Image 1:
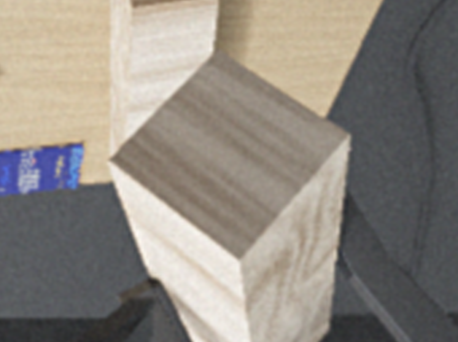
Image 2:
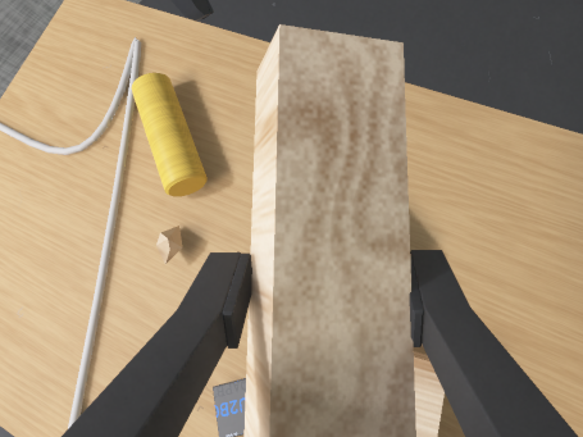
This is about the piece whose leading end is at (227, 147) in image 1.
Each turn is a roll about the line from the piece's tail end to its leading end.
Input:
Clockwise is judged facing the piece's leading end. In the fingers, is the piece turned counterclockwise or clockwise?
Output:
counterclockwise
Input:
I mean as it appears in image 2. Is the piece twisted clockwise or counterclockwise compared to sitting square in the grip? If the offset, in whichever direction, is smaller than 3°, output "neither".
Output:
clockwise
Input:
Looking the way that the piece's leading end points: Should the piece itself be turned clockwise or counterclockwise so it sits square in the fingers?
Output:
counterclockwise
